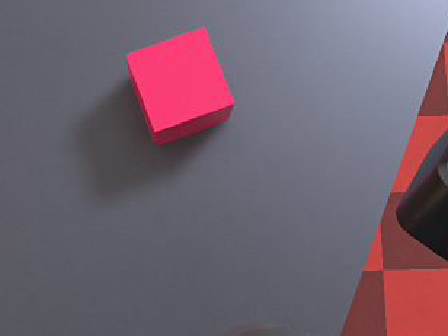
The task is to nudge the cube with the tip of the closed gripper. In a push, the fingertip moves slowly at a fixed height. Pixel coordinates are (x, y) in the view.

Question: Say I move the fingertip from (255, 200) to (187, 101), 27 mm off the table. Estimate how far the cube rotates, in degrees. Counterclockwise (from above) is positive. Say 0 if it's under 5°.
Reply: 0

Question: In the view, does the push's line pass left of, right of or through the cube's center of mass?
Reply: Through it

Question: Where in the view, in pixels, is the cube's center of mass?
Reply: (179, 88)

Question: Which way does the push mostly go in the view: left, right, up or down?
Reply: up
